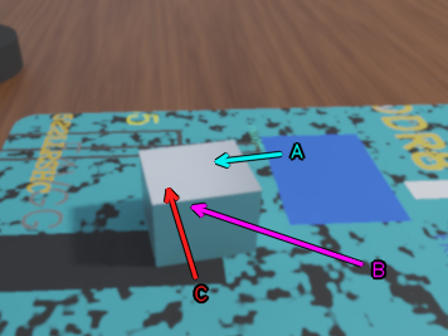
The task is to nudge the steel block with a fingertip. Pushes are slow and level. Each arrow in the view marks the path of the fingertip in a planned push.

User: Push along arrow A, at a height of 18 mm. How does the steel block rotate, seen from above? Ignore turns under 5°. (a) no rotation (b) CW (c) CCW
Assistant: c
